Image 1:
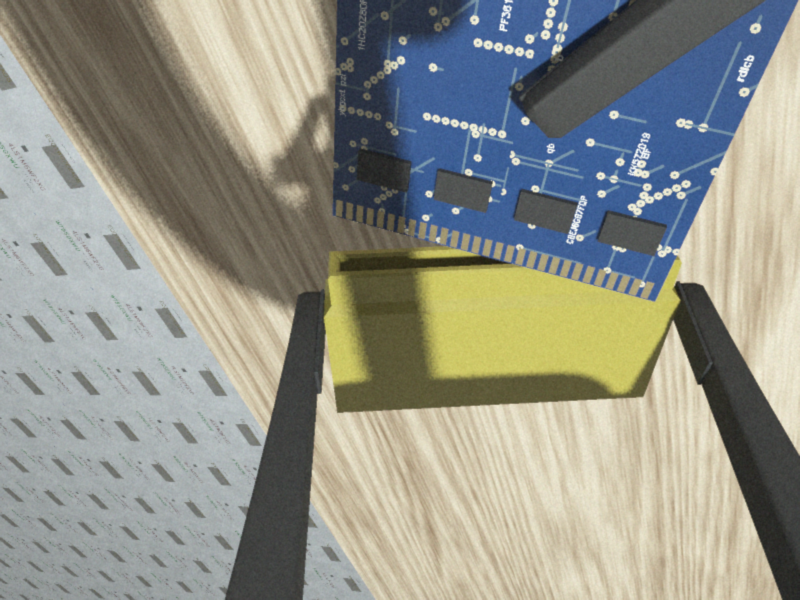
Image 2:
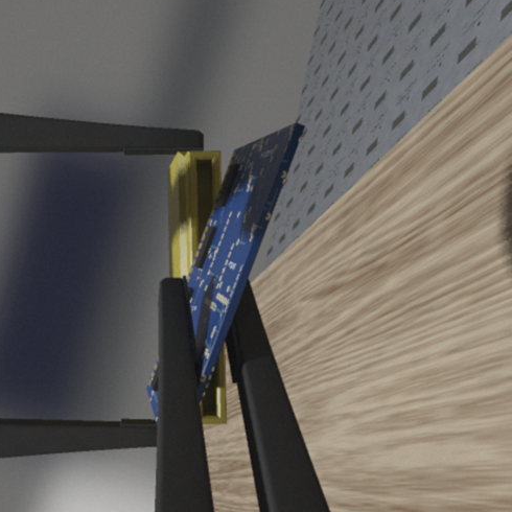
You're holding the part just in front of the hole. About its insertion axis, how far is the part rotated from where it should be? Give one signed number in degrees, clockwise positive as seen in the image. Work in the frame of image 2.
+21°

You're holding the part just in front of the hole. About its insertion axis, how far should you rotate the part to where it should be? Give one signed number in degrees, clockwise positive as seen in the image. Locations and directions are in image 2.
-21°

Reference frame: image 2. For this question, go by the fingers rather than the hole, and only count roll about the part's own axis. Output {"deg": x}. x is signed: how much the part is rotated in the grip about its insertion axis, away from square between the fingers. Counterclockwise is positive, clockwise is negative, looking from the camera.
{"deg": -21}

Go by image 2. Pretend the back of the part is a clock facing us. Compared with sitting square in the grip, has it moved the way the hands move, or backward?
It has moved the way the hands move, 21°.

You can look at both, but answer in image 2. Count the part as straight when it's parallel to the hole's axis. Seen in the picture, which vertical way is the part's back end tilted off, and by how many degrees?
Down, 6°

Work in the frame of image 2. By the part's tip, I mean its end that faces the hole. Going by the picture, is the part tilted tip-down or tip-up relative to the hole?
tip-up

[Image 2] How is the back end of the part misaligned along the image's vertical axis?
Tilted down

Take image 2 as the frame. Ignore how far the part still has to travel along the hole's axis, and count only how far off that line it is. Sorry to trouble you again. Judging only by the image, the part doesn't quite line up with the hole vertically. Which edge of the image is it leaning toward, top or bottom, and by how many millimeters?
Top, 3.6 mm

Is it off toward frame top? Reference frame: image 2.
Yes

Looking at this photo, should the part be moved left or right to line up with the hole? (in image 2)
It should be moved right.

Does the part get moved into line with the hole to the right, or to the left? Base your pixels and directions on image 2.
right
